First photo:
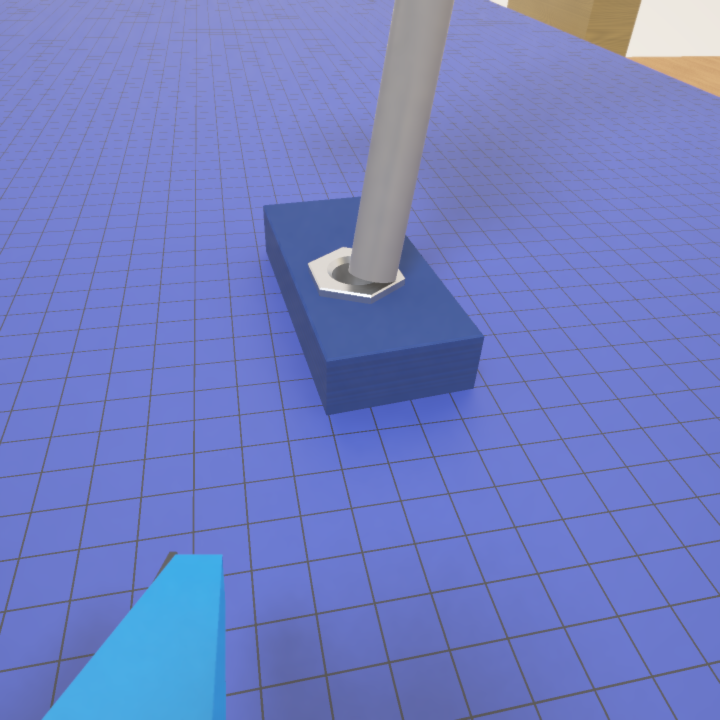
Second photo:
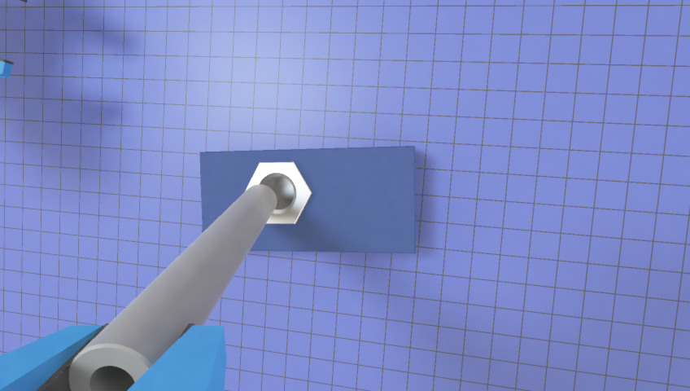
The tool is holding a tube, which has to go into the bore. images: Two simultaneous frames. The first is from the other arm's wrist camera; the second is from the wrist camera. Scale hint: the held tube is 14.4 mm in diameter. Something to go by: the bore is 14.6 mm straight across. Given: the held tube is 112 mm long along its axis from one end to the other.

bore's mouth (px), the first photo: [355, 269]
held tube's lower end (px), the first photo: [372, 274]
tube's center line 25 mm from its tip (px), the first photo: [388, 188]
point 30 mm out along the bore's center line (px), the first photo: [359, 173]
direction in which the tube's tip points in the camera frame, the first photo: [-0.17, 0.88, 0.43]
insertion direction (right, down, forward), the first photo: [-0.04, 0.78, 0.63]
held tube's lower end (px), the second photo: [260, 200]
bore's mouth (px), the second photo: [276, 193]
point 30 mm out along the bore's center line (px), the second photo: [247, 197]
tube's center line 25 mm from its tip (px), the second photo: [246, 218]
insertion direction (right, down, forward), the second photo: [0.17, -0.06, 0.98]
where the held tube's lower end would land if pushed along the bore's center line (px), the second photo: [261, 200]
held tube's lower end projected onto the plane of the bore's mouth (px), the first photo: [372, 279]
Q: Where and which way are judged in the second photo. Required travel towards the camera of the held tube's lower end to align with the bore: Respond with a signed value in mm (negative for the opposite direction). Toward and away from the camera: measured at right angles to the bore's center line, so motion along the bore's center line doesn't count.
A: +7.1
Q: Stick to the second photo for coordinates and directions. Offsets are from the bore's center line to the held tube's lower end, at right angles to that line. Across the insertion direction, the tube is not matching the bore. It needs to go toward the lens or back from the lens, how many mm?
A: Toward the lens, 7.1 mm.
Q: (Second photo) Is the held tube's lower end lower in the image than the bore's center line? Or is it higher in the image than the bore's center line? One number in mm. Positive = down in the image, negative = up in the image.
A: +2.0
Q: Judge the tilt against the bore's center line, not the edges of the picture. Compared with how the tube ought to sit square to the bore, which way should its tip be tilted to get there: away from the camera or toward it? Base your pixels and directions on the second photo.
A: Toward it
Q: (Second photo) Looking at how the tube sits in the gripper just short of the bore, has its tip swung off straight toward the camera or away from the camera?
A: Its tip has swung 8° away from the camera.
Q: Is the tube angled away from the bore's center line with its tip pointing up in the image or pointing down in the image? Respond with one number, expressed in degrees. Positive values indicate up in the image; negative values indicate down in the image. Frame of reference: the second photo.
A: +12
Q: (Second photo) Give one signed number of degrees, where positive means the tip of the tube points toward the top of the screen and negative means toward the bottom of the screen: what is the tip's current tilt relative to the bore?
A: 12
